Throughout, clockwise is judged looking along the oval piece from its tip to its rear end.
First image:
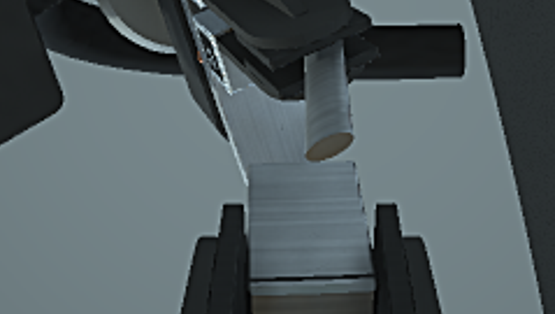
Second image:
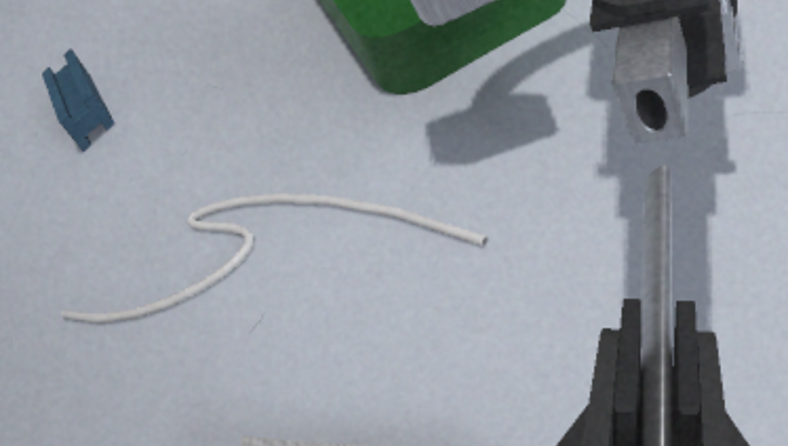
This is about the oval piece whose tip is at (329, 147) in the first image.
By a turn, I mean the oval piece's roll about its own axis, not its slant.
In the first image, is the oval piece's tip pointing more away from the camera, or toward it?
Toward
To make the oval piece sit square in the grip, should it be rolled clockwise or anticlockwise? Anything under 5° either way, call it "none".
Clockwise
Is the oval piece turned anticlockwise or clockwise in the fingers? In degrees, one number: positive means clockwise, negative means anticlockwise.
-16
